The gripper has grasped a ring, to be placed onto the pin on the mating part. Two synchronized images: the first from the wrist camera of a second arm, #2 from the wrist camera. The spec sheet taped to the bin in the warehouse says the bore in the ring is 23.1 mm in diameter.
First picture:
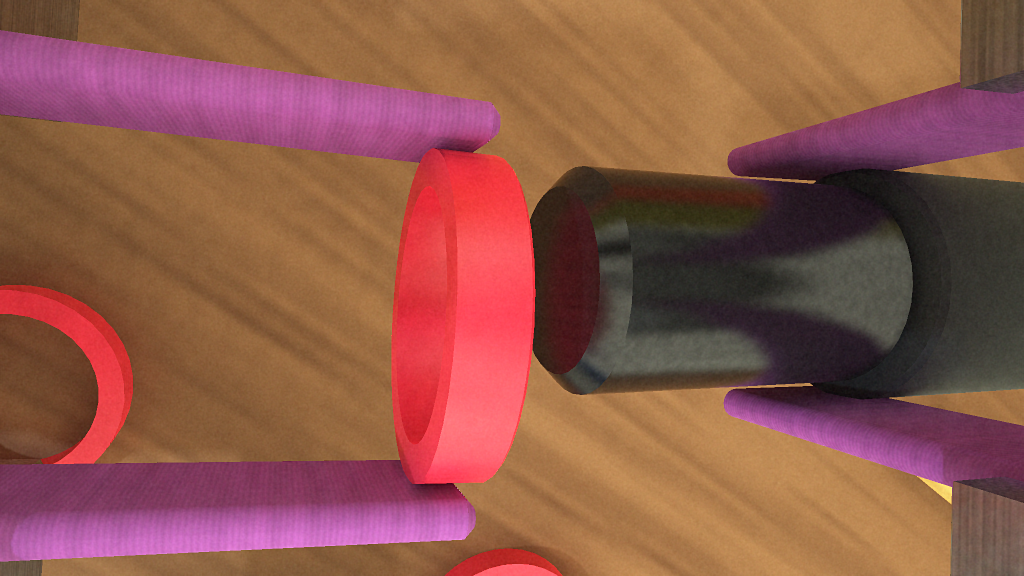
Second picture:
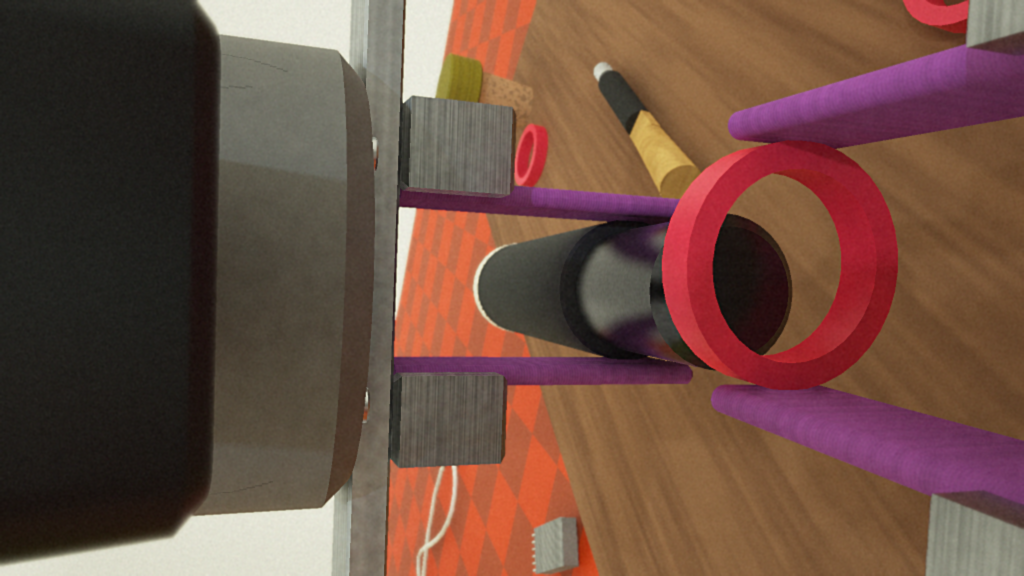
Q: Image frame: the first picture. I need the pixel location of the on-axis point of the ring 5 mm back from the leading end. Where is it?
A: (428, 314)
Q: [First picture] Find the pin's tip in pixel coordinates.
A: (555, 280)
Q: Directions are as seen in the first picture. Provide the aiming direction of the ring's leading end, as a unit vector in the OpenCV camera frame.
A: [0.95, 0.06, 0.31]
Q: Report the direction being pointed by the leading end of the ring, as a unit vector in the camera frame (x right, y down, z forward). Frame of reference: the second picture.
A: [-0.29, -0.06, 0.96]
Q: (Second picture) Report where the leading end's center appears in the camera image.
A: (766, 265)
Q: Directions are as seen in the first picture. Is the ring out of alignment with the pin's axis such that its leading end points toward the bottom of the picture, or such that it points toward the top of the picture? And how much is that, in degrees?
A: 3.2° down
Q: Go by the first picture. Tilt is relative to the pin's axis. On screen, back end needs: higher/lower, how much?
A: Lower, 3.2°
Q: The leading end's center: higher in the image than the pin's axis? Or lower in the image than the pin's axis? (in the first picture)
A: lower
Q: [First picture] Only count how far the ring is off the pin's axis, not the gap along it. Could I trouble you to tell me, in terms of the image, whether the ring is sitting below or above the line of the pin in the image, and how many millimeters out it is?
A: Below, 3.5 mm
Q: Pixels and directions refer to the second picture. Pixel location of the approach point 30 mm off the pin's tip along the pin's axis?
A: (895, 295)
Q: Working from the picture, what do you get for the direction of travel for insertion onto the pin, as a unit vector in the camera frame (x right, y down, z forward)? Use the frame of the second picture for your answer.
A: [-0.23, 0.00, 0.97]
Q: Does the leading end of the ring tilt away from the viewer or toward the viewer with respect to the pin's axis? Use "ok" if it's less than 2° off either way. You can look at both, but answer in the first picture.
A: toward
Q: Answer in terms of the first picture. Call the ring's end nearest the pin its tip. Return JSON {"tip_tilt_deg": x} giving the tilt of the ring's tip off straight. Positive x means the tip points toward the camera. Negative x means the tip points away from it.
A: {"tip_tilt_deg": 3.5}
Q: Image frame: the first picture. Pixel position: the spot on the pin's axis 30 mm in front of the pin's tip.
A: (216, 276)
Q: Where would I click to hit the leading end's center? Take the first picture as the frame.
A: (481, 317)
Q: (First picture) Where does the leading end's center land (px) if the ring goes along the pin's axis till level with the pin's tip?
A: (551, 316)
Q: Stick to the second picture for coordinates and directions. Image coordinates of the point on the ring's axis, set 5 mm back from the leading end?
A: (792, 266)
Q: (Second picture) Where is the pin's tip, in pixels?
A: (730, 292)
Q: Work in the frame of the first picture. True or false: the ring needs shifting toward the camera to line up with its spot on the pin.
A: True
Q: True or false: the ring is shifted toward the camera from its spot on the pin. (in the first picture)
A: False
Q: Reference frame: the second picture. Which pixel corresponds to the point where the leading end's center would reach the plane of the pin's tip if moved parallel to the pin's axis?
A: (735, 266)
